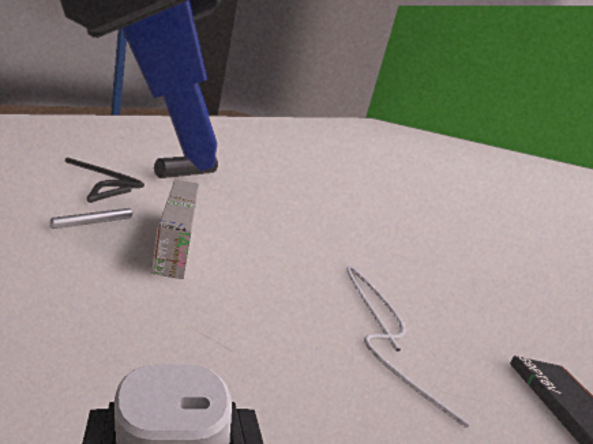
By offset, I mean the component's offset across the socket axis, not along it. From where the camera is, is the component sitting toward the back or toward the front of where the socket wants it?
front
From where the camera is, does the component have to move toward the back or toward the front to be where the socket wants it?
back
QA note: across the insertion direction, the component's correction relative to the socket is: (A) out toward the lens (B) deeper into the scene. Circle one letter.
B
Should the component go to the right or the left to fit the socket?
It should go to the left.
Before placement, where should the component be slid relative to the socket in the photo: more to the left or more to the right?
It should be slid more to the left.
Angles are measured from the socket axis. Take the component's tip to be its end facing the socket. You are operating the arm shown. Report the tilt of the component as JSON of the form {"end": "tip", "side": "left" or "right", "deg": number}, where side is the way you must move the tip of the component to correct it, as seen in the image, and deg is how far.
{"end": "tip", "side": "left", "deg": 20}
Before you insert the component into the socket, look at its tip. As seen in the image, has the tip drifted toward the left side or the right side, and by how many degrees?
The right side, 20 degrees
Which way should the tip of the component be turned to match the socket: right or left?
Left
